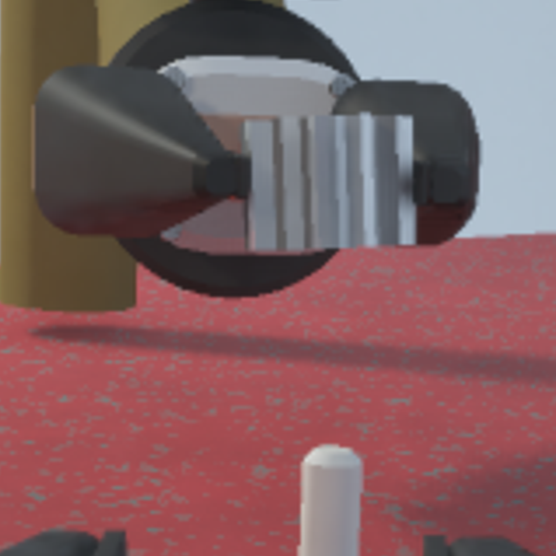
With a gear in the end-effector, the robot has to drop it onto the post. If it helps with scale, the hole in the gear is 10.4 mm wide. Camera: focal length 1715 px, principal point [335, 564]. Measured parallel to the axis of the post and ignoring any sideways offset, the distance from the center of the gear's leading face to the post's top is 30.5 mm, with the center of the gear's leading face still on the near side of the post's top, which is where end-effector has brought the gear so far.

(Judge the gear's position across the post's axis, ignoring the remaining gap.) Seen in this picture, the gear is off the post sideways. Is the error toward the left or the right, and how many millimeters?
Toward the left, 1.9 mm
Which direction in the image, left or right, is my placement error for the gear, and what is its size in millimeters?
Left, 1.9 mm
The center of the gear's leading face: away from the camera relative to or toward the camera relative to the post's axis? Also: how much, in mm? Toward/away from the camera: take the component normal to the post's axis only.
Can't tell exactly from this view: probably between 8.0 mm toward and 3.0 mm away. I'd look again from closer, or from another side.
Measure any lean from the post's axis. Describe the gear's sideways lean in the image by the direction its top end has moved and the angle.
Left, 4.6°
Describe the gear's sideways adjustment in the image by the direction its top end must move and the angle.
Right, 4.6°
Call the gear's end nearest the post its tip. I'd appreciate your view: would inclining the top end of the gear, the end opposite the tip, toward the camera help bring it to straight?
Yes
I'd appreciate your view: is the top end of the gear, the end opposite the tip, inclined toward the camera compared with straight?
No
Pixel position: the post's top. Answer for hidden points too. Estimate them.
[333, 449]
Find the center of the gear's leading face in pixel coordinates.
[330, 247]
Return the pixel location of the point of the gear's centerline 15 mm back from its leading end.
[326, 142]
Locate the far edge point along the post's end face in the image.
[333, 446]
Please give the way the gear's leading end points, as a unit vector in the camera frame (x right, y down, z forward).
[0.04, 0.98, 0.20]
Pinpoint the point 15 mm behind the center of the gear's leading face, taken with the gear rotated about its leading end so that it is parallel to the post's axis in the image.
[334, 142]
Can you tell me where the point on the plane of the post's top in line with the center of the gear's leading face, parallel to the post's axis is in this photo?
[321, 449]
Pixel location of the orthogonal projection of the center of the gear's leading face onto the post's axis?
[342, 247]
